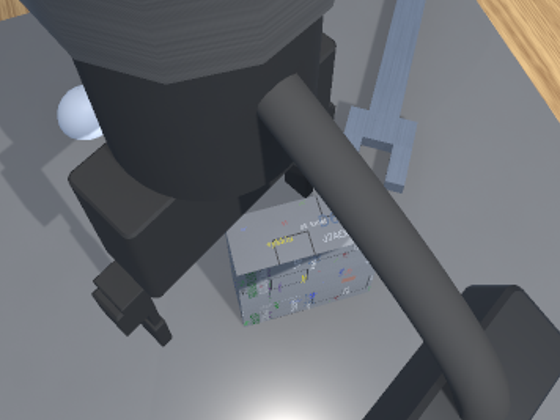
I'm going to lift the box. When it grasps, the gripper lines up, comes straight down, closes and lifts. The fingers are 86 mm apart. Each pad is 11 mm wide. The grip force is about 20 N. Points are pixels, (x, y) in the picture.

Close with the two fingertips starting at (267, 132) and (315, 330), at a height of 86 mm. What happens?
The fingers miss it, and close on air.
